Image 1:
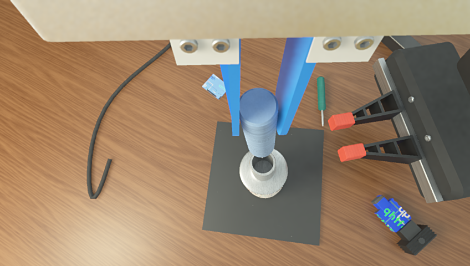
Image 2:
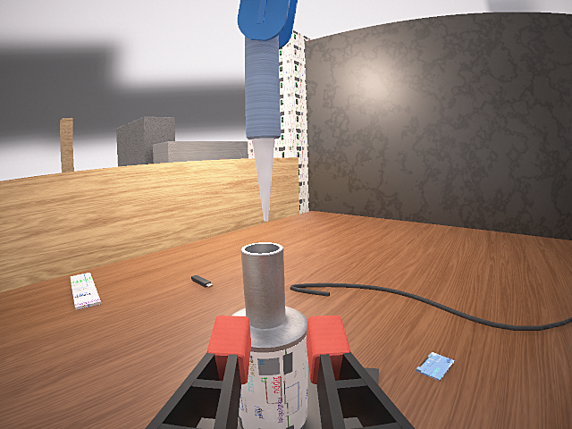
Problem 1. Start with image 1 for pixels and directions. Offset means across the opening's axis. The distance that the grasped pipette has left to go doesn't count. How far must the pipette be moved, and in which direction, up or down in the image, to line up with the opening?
2.7 mm down
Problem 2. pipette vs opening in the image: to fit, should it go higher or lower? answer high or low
low
